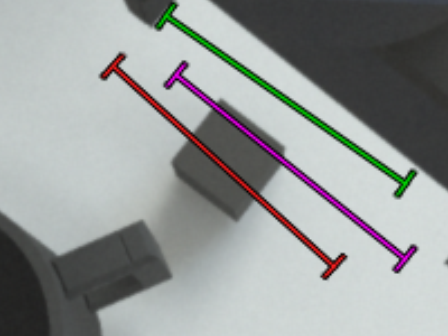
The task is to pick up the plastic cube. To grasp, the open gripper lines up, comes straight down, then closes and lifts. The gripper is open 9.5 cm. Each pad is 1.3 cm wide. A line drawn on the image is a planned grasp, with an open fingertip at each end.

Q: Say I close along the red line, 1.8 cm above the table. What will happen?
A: It's held firmly, and lifts cleanly.
